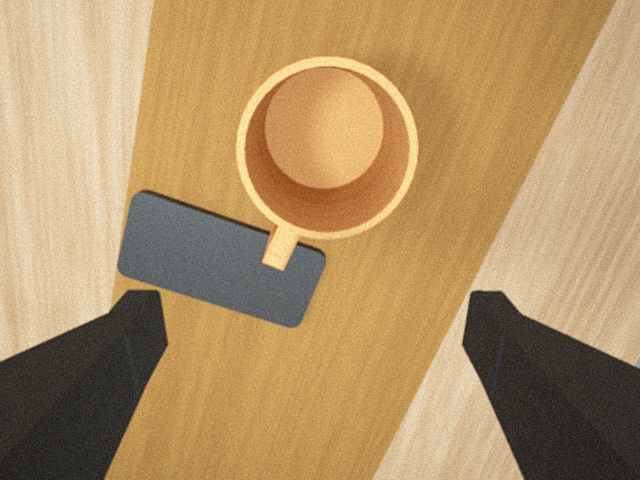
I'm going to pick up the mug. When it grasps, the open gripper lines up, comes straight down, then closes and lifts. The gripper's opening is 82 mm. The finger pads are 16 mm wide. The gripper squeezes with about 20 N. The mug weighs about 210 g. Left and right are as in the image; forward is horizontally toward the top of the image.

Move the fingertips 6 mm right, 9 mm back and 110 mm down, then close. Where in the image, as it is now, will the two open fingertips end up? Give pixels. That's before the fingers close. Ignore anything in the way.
(249, 217) and (405, 217)

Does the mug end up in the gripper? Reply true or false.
true

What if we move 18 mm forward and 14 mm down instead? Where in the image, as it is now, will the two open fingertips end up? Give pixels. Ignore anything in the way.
(172, 237) and (457, 238)

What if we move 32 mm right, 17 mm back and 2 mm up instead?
(285, 372) and (571, 373)

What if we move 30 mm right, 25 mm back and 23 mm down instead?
(284, 342) and (519, 342)

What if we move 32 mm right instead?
(281, 318) and (580, 318)
